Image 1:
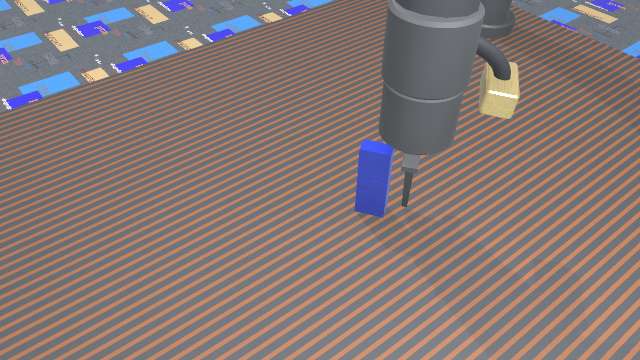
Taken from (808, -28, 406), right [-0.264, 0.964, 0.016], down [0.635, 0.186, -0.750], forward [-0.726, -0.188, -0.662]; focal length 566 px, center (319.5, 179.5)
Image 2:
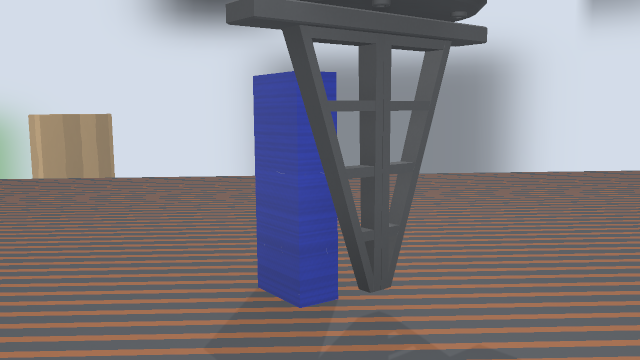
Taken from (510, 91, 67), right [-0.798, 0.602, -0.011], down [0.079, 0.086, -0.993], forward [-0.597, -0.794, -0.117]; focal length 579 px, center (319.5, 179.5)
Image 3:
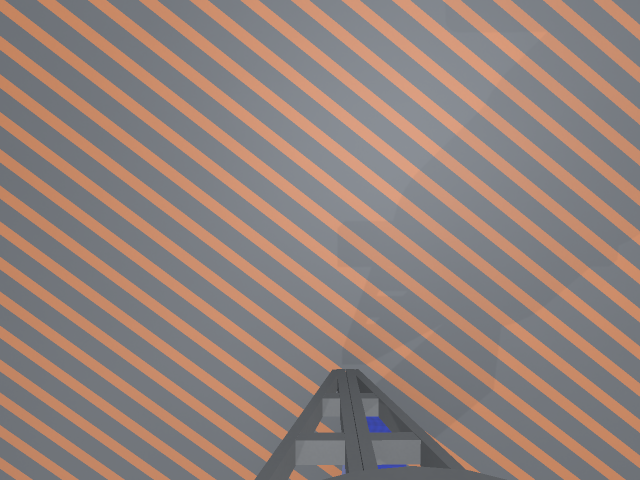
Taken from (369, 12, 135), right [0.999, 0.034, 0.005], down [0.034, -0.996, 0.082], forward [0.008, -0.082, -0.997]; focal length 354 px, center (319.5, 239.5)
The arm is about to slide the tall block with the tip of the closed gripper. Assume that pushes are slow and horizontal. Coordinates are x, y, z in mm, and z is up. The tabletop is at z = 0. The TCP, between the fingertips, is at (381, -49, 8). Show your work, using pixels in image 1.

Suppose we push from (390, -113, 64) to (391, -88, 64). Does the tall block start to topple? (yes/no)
Center of mass: (373, 179)
Path: (344, 154) to (369, 159)
The push is 64 mm up, and the edge of the base is 15 mm past the center of mass.
Tipping takes table friction over about 0.2, and most tables have more.
Answer: yes
